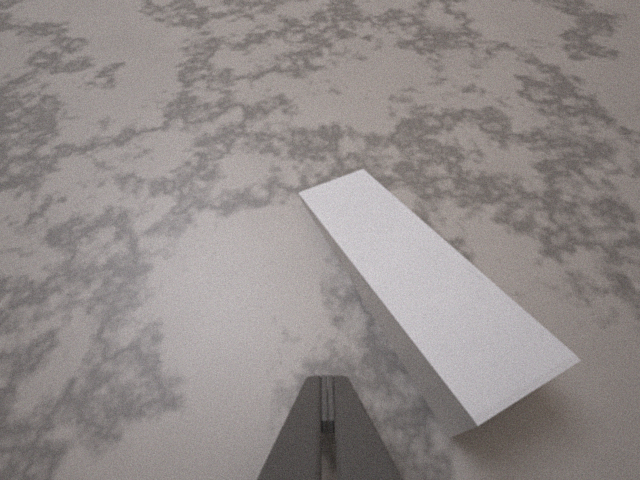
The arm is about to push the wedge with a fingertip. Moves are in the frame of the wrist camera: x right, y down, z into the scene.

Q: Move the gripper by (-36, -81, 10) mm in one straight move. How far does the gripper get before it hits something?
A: All the way

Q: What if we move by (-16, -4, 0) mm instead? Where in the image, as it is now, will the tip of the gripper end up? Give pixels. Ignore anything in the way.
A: (280, 368)

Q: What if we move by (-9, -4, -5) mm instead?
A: (298, 373)
